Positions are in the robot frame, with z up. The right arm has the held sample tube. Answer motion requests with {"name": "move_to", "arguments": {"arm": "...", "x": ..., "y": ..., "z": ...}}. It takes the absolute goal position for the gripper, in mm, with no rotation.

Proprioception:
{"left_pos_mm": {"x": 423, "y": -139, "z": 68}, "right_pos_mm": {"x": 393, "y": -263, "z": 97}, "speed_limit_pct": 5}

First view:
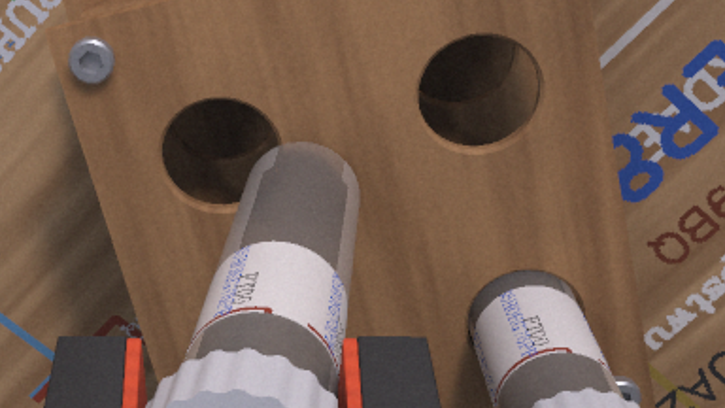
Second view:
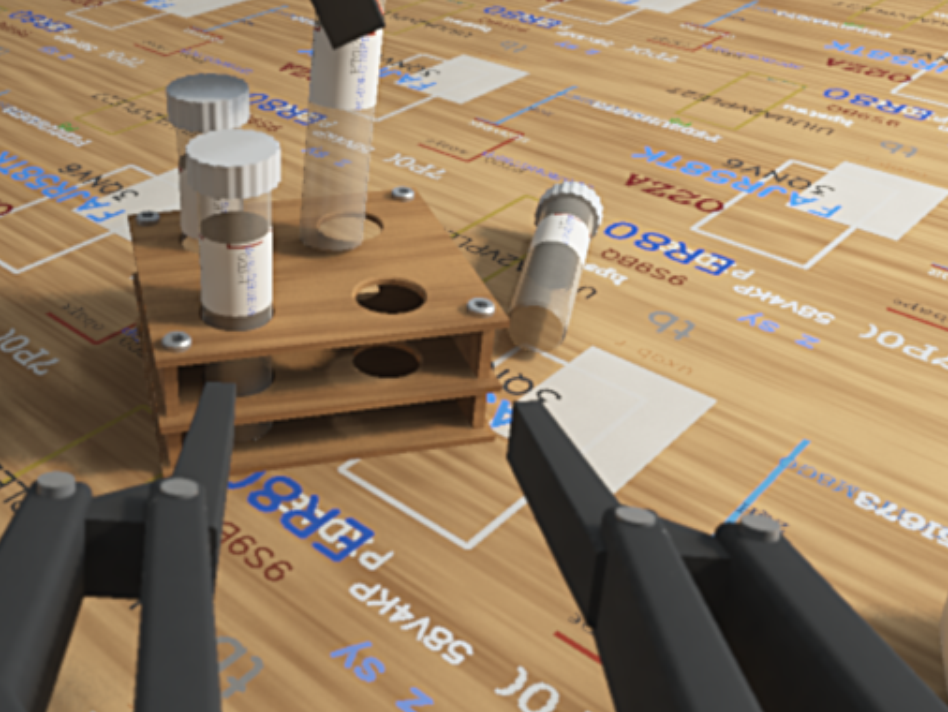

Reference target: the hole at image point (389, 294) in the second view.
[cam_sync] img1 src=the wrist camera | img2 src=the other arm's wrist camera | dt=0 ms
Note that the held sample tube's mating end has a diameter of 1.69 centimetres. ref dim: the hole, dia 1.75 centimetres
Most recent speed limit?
5%

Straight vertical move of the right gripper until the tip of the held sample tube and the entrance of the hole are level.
{"name": "move_to", "arguments": {"arm": "right", "x": 393, "y": -263, "z": 96}}

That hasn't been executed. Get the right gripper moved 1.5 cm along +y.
{"name": "move_to", "arguments": {"arm": "right", "x": 393, "y": -248, "z": 97}}
